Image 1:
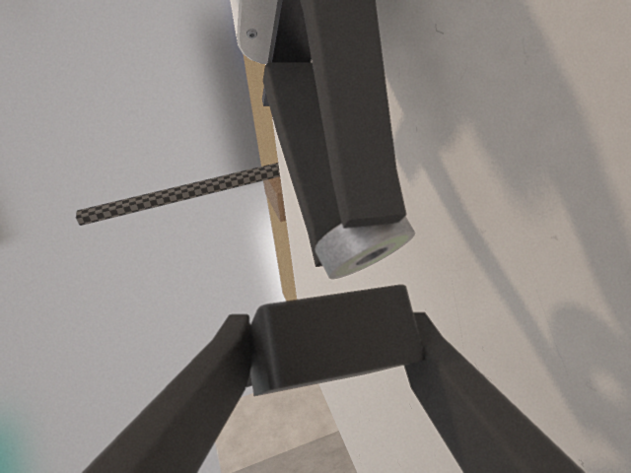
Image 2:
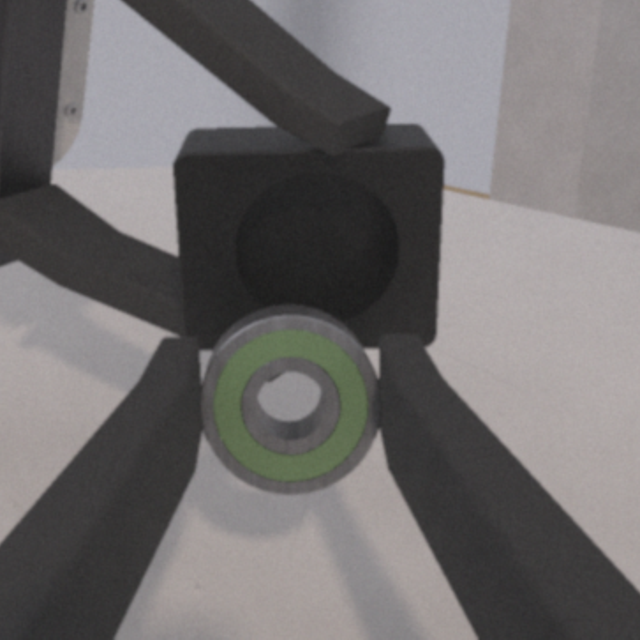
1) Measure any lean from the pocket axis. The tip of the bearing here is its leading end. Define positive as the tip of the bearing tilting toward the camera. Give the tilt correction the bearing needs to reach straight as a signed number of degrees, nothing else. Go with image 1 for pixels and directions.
3

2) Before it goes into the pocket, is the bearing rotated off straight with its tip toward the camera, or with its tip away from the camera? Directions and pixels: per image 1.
It's rotated with its tip away from the camera.

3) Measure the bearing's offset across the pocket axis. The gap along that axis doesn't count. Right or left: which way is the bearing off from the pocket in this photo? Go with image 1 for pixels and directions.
It's off to the right.

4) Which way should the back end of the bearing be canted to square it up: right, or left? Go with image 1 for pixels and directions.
It should be canted right.

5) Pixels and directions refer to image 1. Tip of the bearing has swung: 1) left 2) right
2
